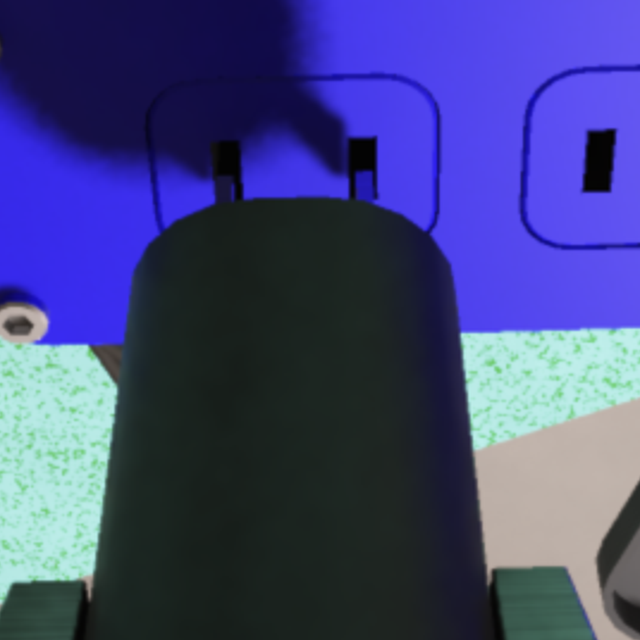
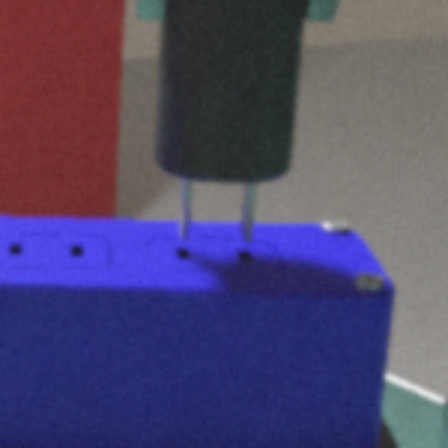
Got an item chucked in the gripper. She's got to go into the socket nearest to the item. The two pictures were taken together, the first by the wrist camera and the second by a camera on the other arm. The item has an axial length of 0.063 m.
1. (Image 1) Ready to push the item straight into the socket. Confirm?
Yes. It's lined up and straight, so push it straight in.
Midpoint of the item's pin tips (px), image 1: x=295, y=197
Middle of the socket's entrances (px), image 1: x=295, y=170
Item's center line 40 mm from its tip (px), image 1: x=292, y=548
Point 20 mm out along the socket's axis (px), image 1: x=294, y=318
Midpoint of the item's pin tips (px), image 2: x=214, y=238
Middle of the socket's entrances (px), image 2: x=214, y=254
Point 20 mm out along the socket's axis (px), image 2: x=220, y=162
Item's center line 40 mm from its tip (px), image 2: x=229, y=48
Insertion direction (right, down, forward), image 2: [0.01, 0.95, 0.31]
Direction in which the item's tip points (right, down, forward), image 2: [0.00, 0.95, 0.32]
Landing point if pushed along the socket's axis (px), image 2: x=213, y=253
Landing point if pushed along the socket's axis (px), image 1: x=295, y=174
